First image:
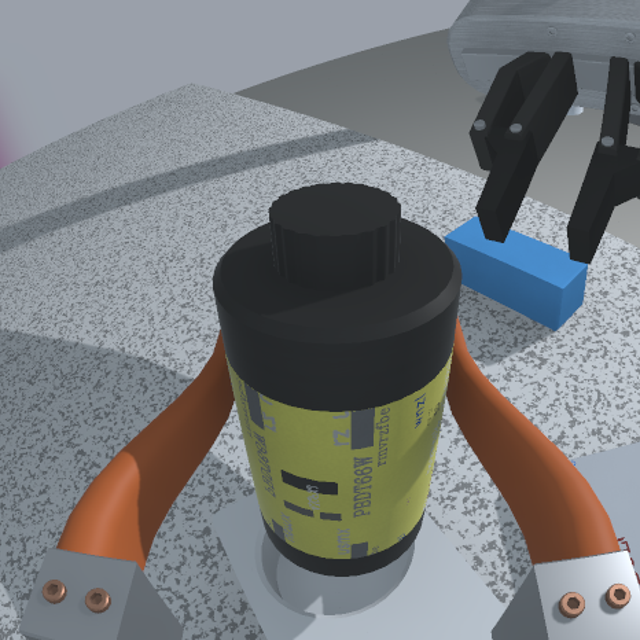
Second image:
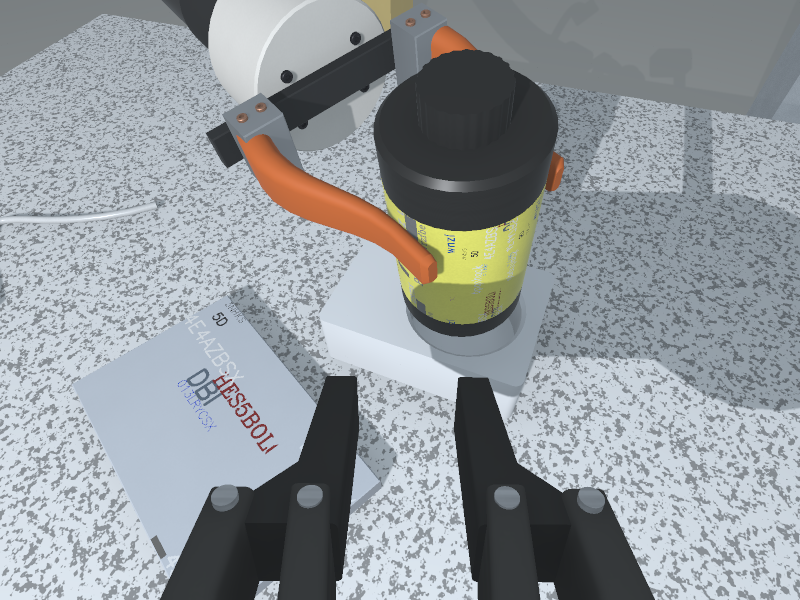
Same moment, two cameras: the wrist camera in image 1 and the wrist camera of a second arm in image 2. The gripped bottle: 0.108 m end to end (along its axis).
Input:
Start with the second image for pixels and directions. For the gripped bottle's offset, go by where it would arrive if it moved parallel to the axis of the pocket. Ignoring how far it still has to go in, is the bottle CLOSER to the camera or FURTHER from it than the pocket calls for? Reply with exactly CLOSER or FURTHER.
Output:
CLOSER
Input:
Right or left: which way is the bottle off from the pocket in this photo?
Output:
It's off to the left.
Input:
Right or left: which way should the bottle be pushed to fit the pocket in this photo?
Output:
It should be pushed to the right.
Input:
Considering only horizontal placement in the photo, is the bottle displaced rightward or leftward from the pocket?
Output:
It's displaced leftward.
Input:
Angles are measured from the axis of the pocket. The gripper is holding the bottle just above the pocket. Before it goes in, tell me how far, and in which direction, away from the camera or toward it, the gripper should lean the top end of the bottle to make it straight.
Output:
9 degrees, away from the camera
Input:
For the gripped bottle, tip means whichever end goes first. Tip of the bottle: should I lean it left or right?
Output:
Left.
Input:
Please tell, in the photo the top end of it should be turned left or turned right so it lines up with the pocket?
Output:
right
